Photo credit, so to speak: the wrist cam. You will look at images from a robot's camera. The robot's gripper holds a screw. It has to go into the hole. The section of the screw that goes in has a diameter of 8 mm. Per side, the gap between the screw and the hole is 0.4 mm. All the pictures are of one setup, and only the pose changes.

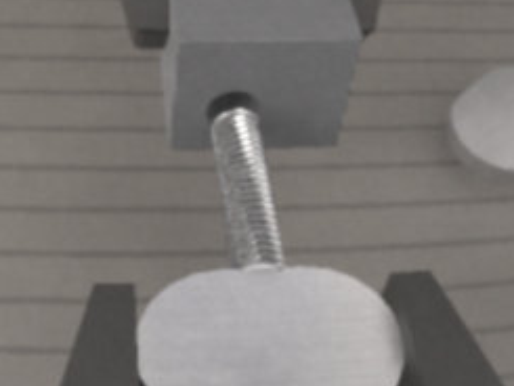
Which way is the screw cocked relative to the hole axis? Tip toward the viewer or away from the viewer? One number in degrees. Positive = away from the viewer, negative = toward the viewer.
0.0

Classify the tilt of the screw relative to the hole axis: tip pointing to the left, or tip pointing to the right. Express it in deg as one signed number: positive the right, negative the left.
0.0

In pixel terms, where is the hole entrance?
[233, 110]

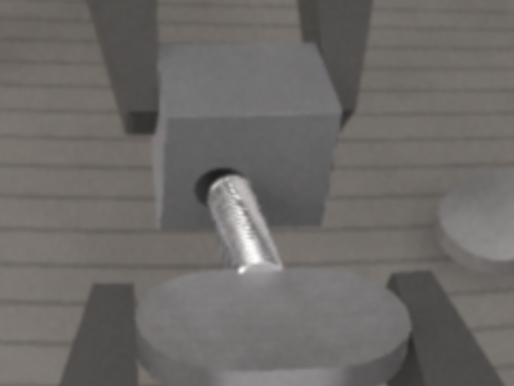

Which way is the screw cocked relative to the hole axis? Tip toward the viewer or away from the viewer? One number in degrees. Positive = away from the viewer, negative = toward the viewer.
14.8

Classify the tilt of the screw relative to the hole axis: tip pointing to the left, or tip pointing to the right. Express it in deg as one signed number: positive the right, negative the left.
-2.7

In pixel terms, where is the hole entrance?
[220, 188]

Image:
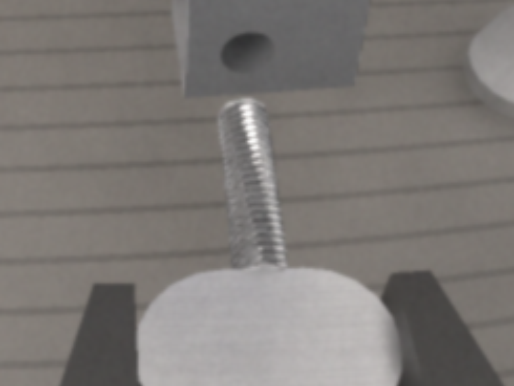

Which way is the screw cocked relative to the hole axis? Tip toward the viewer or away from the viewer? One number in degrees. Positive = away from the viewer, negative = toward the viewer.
-3.1

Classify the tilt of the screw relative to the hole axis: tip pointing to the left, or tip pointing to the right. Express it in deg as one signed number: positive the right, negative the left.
3.3

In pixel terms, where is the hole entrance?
[247, 53]

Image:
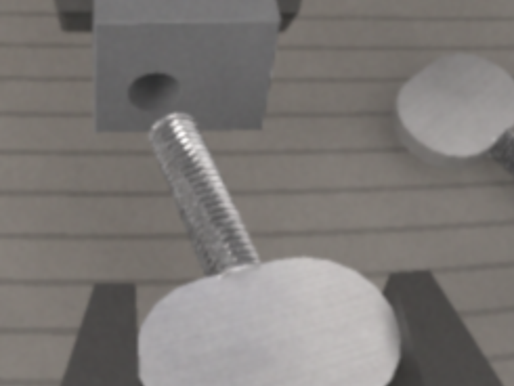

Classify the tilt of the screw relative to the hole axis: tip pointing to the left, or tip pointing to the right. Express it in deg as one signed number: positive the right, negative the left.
-14.0

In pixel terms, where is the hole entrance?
[154, 92]

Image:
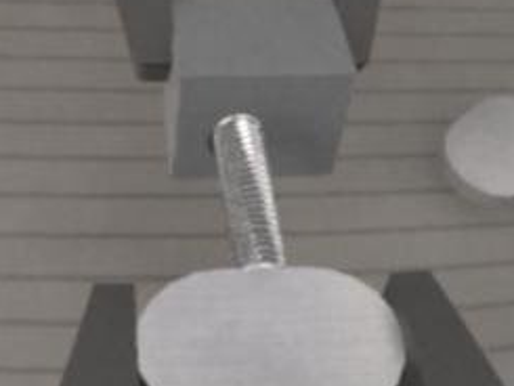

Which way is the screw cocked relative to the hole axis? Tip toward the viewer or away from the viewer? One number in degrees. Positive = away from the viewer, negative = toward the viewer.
0.7

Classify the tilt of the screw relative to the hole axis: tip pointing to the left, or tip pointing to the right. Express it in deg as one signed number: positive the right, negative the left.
0.6

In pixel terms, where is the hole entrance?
[232, 141]

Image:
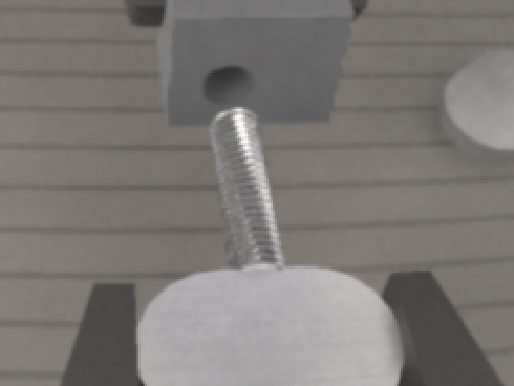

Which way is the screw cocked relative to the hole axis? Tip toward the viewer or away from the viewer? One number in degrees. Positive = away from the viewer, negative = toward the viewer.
-0.4

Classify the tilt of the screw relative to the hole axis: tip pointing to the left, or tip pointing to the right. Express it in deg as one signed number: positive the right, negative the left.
-0.1

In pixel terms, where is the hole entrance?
[228, 85]

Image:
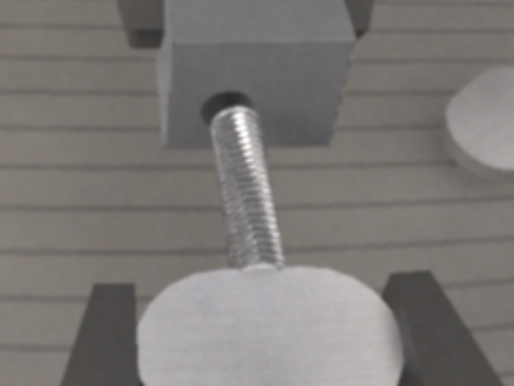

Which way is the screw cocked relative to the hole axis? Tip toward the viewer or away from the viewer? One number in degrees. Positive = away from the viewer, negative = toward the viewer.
-1.1

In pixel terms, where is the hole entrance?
[227, 110]

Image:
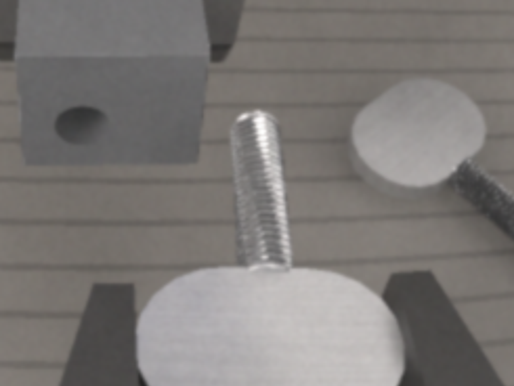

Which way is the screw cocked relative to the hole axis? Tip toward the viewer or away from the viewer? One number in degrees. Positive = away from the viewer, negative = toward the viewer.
1.5

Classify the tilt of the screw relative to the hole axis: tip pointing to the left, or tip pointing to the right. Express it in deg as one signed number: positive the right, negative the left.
4.3

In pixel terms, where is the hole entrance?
[82, 126]
